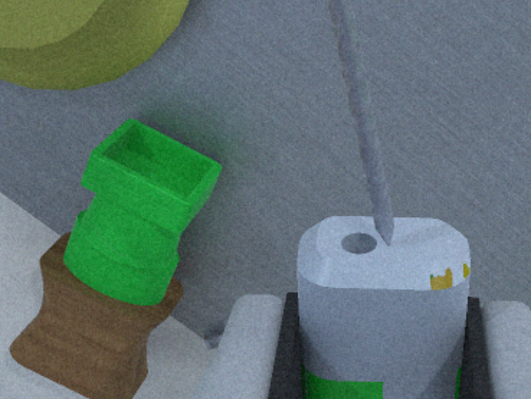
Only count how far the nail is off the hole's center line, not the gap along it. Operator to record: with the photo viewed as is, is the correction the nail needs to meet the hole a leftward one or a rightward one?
Leftward
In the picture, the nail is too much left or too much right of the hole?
Too much right
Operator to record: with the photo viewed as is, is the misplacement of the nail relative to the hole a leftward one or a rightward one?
Rightward
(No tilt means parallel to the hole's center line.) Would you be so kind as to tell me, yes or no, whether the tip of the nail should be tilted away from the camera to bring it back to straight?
No
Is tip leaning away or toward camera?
away
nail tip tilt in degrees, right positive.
9
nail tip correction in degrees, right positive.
-9
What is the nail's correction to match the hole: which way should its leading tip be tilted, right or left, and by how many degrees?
Left, 9 degrees
